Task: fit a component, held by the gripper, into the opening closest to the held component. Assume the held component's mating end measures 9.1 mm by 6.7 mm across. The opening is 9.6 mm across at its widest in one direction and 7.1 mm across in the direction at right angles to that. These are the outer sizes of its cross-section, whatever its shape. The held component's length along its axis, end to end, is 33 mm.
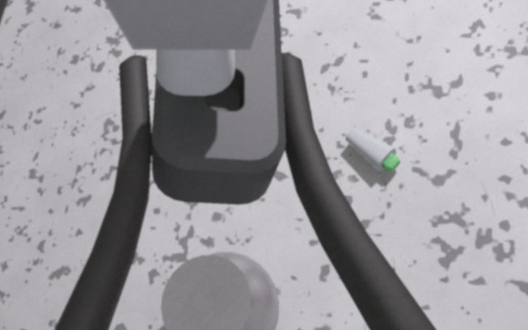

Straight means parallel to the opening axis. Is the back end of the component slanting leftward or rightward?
It slants leftward.
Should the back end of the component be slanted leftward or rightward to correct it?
It should be slanted rightward.
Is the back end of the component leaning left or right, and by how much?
Left, 7°
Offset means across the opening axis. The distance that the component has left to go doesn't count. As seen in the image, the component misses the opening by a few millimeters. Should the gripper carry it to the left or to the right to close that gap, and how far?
To the right, 5 mm
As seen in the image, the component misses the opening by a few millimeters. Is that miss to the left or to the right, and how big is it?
To the left, 5 mm
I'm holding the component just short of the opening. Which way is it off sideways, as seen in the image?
Left.
